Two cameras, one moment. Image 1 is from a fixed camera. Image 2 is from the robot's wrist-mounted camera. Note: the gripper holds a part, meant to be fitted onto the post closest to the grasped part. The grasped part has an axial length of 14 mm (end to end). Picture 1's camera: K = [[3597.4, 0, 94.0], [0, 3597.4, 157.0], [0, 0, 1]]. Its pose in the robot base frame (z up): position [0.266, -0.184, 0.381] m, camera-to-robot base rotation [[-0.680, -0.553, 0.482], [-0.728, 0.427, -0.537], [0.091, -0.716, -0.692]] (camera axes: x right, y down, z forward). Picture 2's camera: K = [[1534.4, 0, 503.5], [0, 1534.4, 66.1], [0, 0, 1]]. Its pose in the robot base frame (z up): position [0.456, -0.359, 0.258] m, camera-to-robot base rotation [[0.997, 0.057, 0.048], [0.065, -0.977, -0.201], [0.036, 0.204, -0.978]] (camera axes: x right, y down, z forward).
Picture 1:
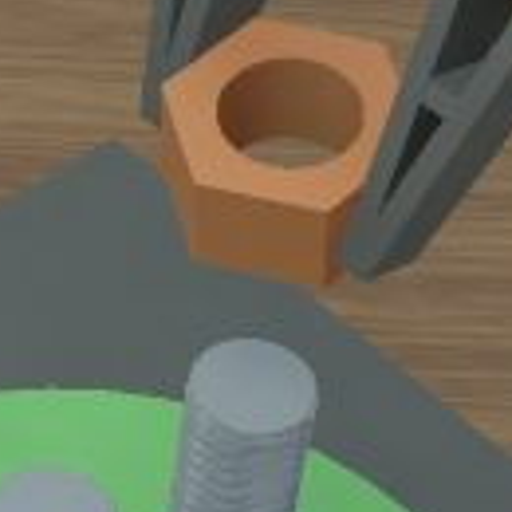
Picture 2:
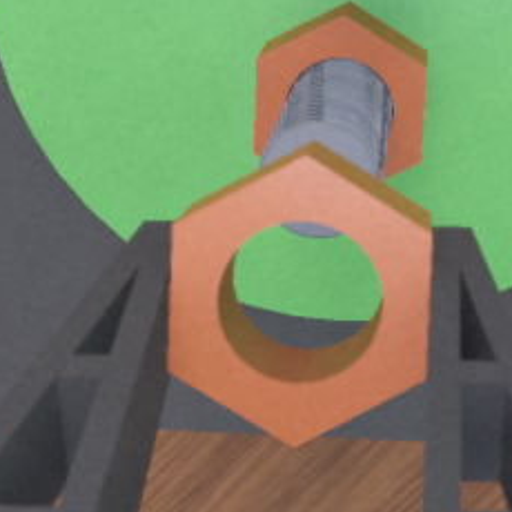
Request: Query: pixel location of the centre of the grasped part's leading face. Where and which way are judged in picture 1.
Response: (287, 192)

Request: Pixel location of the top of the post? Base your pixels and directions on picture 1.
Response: (253, 383)

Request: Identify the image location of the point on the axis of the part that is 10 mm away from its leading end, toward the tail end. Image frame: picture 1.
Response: (289, 133)

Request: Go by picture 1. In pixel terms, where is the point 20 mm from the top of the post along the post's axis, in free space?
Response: (275, 266)

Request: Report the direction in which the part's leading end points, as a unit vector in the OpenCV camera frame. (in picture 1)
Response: [0.02, 0.66, 0.75]

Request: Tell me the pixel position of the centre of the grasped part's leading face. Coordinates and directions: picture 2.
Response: (309, 274)

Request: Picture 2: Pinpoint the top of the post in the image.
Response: (318, 181)

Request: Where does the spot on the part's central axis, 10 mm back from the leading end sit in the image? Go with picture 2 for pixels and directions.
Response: (302, 294)

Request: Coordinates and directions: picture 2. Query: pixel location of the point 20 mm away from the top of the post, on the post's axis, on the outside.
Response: (304, 230)

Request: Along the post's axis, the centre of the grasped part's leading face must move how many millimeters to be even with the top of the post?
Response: 29.5 mm

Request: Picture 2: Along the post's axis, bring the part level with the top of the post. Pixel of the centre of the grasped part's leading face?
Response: (330, 196)

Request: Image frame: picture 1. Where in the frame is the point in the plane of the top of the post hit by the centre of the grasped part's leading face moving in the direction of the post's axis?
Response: (255, 368)

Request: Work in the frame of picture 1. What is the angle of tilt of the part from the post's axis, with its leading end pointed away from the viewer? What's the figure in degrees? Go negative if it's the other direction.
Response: +5.9

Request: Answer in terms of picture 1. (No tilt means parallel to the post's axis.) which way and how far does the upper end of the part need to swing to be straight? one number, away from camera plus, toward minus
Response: +5.9°

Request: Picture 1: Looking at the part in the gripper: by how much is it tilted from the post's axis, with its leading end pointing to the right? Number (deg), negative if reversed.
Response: +5.2

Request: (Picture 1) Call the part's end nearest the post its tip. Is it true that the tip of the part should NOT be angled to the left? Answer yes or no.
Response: no

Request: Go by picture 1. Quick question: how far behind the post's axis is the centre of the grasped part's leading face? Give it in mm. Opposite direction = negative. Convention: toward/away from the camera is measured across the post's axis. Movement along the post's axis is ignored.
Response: +2.4

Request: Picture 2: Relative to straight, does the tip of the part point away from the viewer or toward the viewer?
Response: away

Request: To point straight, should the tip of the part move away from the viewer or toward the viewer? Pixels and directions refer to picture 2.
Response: toward
